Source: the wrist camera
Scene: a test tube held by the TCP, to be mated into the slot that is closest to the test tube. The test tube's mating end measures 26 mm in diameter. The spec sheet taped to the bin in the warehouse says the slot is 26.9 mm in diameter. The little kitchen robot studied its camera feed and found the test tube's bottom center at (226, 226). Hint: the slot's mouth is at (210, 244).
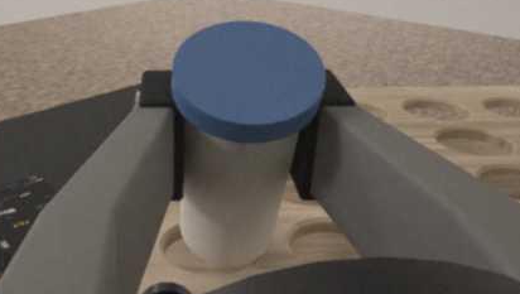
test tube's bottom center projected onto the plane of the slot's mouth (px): (225, 242)

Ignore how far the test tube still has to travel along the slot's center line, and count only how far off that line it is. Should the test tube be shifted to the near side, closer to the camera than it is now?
Yes
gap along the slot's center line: 5.2 mm

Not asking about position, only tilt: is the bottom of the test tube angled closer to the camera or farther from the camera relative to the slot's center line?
farther

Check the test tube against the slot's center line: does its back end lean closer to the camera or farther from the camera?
closer
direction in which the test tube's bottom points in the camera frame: [0.02, 0.62, 0.78]
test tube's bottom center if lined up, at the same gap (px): (211, 228)

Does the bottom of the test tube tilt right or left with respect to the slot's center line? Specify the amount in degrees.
left, 3°

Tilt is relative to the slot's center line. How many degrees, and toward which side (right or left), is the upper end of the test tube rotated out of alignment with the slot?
3° to the right
